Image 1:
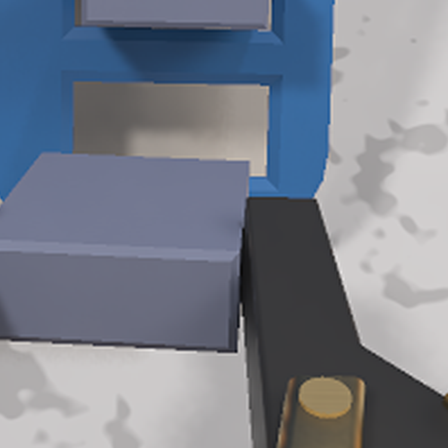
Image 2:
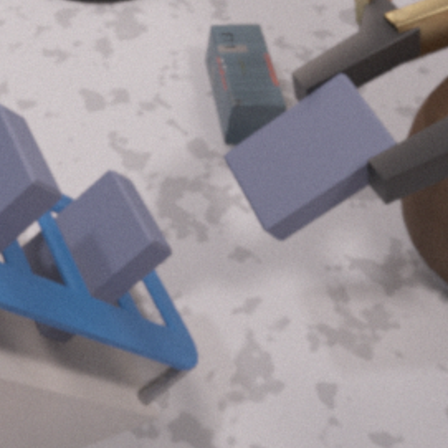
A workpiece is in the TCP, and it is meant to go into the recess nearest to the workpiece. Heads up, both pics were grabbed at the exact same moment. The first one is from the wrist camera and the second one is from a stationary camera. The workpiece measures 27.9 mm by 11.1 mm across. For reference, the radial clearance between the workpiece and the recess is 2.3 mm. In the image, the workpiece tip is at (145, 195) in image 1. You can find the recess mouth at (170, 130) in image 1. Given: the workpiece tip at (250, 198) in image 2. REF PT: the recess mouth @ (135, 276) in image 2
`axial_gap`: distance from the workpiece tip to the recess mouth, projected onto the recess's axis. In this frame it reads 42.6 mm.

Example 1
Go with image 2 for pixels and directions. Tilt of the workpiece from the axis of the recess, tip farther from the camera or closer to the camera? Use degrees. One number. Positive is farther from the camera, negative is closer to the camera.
1
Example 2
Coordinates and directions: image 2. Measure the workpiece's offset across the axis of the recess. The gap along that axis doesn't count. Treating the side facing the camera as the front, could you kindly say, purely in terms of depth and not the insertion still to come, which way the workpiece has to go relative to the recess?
Toward the back
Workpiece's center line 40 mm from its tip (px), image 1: (107, 290)
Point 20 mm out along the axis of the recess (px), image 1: (171, 153)
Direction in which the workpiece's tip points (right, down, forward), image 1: [0.10, -0.16, 0.98]
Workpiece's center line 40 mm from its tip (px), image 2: (367, 119)
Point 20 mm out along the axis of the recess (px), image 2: (184, 236)
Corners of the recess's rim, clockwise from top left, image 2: (100, 229), (127, 243), (172, 326), (144, 314)
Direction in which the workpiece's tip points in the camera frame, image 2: [-0.76, 0.59, 0.26]
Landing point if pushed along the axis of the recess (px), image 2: (143, 287)
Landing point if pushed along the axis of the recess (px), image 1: (147, 138)
